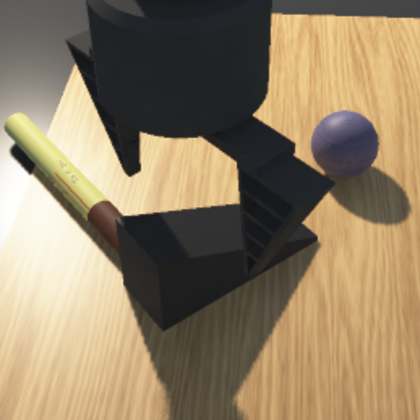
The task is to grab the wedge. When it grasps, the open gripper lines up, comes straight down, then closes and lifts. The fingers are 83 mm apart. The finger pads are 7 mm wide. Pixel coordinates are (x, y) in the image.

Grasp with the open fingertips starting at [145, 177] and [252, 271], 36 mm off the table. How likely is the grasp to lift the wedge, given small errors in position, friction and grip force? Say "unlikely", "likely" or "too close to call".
unlikely
